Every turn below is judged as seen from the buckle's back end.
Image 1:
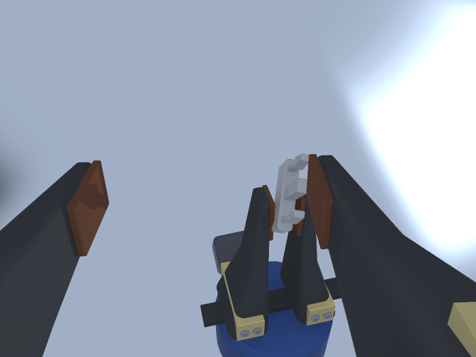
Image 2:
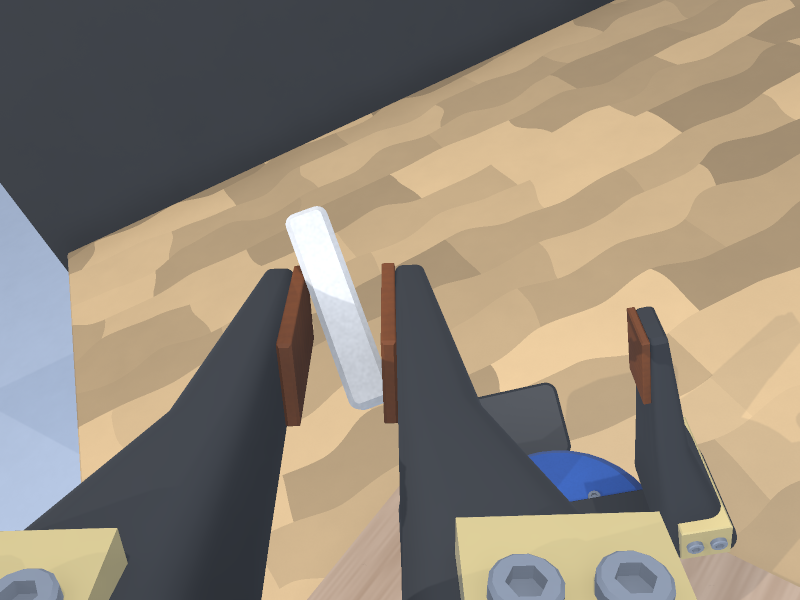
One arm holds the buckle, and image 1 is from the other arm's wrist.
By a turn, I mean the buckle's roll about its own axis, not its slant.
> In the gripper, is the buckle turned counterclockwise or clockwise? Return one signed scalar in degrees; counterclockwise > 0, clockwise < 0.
19
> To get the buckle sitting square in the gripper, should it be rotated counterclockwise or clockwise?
Clockwise
